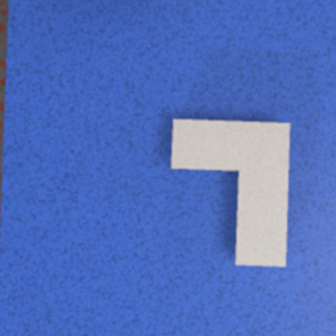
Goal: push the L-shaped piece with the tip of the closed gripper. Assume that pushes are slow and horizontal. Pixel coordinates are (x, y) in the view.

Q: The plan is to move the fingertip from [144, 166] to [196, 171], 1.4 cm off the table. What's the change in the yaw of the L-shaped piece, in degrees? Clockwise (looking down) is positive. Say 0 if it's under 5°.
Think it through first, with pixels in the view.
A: In the view, it goes mostly right.
The center of mass is at [244, 177].
The push's line passes through the center of mass.
Pushing right, through the center of mass, slides it with almost no turn.
Answer: 0
